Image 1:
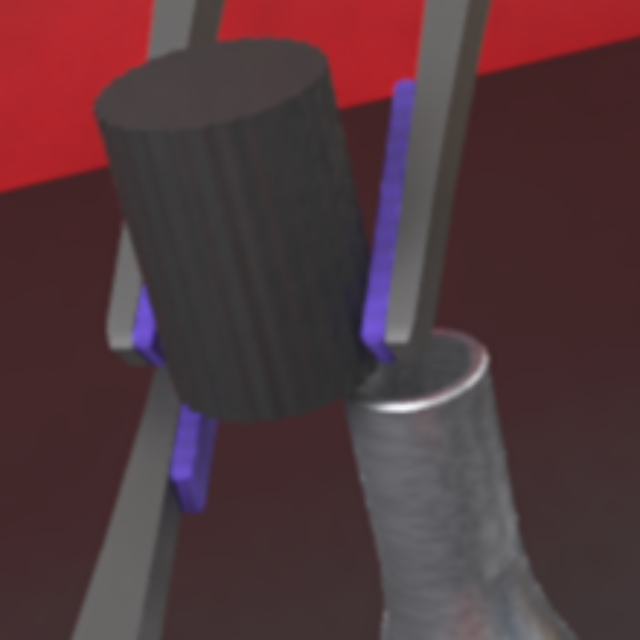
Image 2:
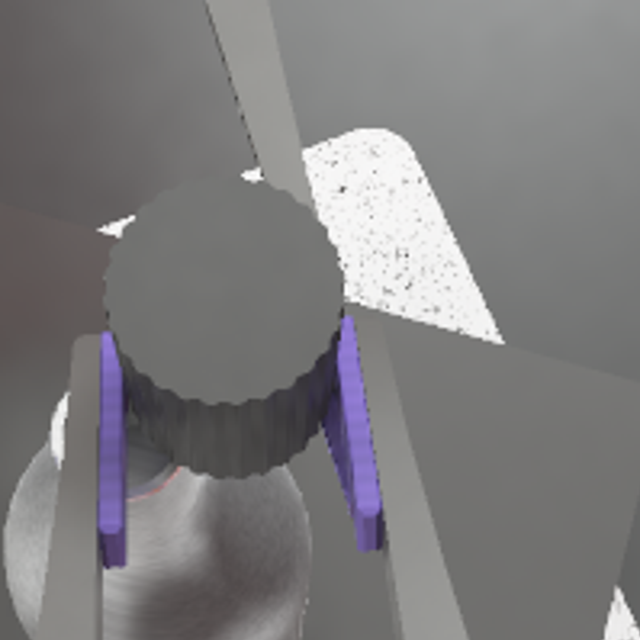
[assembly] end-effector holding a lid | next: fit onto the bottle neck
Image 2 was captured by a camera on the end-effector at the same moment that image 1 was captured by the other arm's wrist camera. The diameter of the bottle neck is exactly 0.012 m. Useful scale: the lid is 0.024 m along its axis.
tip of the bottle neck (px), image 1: [412, 366]
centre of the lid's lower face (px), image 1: [281, 361]
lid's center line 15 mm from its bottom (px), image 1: [238, 191]
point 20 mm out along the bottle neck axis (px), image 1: [365, 138]
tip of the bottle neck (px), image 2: [121, 432]
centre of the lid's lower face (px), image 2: [230, 379]
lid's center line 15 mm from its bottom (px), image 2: [226, 325]
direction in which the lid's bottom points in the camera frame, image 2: [0.01, 0.28, 0.96]
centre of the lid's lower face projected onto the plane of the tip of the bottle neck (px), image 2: [231, 387]
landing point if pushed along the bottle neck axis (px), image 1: [288, 389]
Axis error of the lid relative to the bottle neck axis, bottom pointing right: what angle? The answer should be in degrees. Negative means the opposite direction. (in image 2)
0
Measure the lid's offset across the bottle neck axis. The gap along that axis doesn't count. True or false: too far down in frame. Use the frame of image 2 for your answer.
False
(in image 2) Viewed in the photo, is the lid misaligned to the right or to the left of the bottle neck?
Right
